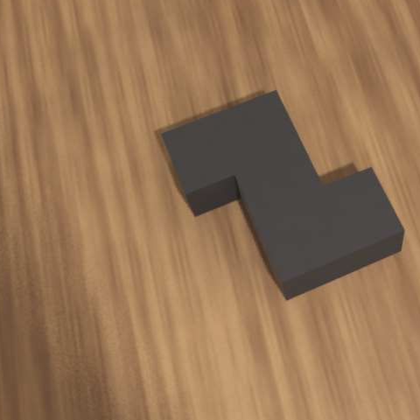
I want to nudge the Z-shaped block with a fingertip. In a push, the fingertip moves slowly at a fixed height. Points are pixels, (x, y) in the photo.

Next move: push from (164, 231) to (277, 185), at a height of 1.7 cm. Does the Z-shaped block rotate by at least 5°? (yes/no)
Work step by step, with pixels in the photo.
In the photo, it goes mostly right.
The center of mass is at (281, 192). Projected to the push's height, it's at (279, 185).
The push's line passes through the center of mass.
Pushing right, through the center of mass, slides it with almost no turn.
Answer: no
